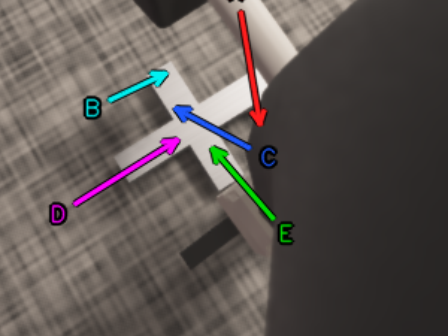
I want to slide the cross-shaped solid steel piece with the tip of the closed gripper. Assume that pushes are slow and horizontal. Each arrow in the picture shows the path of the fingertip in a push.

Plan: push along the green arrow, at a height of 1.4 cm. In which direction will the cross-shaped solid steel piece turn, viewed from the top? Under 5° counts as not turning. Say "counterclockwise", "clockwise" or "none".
none
